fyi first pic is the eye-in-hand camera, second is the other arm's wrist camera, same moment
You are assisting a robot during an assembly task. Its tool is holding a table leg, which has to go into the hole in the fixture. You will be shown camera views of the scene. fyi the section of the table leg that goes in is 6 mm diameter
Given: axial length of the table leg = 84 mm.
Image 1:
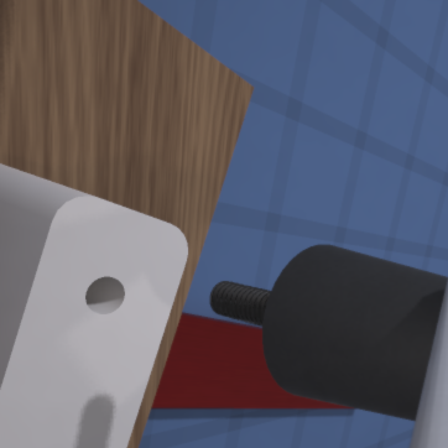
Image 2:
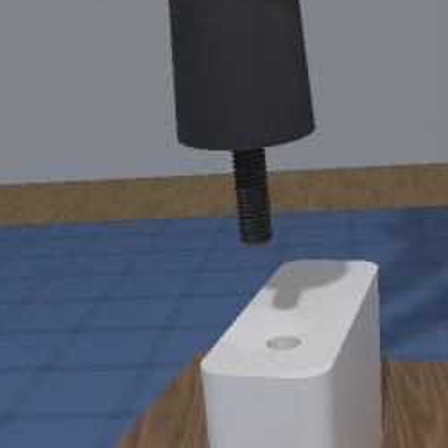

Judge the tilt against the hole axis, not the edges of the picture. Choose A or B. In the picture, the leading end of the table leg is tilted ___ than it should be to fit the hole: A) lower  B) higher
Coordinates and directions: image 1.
A
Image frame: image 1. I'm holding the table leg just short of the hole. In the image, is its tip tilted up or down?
Down
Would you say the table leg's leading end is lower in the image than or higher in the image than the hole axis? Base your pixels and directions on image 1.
higher
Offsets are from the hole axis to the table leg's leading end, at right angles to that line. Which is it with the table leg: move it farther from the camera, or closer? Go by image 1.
Move it closer to the camera, 1 mm.
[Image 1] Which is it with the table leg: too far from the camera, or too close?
Too far from the camera, 1 mm.
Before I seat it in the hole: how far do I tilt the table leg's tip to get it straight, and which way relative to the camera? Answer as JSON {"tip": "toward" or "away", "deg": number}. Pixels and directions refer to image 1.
{"tip": "toward", "deg": 2}
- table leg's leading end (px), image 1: (223,298)
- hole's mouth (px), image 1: (105,295)
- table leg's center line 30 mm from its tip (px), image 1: (376,335)
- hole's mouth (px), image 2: (283,342)
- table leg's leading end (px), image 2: (256,239)
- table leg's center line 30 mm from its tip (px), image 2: (240,70)
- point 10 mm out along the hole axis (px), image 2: (280,295)
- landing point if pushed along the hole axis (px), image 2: (265,356)
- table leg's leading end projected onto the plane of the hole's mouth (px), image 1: (126,260)
